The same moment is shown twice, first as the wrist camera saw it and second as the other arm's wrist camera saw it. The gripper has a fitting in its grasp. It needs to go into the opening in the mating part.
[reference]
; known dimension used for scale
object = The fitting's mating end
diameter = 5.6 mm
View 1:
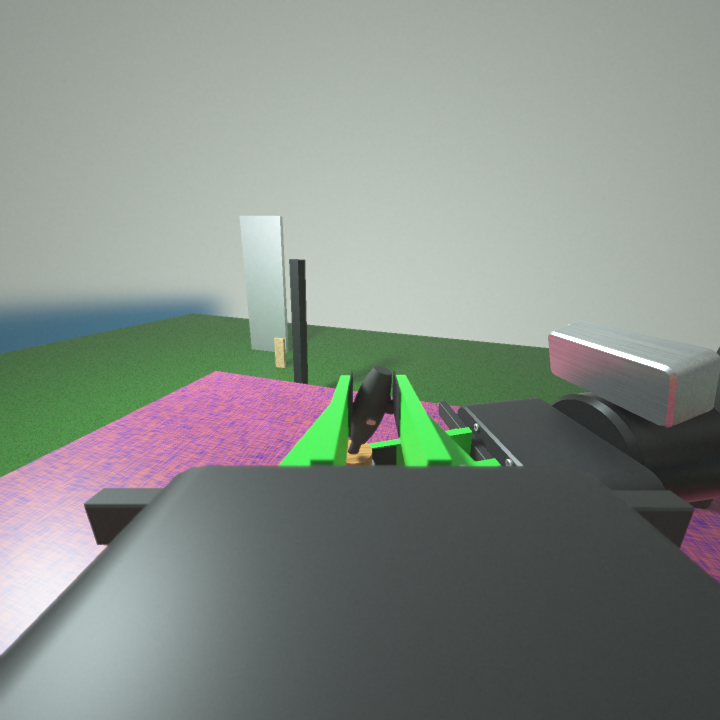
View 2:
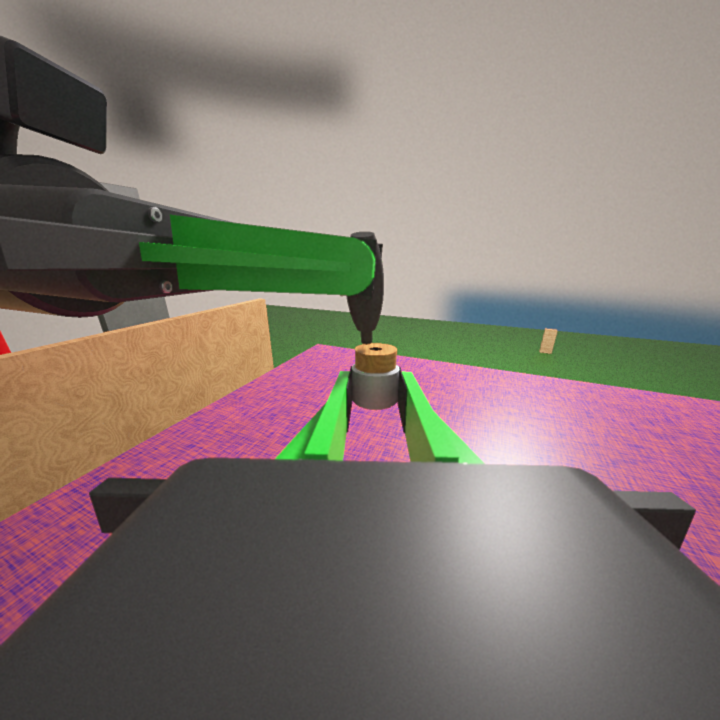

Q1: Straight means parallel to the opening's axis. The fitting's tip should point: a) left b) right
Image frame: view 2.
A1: a

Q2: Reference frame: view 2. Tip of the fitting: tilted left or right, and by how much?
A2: Right by 2°

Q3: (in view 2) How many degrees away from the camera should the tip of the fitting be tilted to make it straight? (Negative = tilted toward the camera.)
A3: -18°

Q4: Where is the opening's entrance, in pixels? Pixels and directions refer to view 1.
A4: [353, 450]

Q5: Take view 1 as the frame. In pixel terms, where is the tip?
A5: [353, 450]

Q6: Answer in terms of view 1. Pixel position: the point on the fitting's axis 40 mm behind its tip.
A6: [377, 384]

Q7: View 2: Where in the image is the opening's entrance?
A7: [375, 348]

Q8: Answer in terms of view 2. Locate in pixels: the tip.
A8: [366, 341]

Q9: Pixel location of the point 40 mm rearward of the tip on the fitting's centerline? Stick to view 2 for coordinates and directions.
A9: [363, 255]

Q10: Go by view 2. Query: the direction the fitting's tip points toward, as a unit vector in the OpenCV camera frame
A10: [0.05, 0.80, 0.59]

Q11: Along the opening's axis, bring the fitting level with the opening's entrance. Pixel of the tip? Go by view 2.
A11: [366, 348]

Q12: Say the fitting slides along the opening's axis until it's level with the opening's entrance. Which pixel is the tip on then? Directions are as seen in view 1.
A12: [353, 456]

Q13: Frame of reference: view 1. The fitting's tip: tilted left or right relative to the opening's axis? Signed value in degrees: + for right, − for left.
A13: -18

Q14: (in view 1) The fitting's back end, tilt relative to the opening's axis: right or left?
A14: right
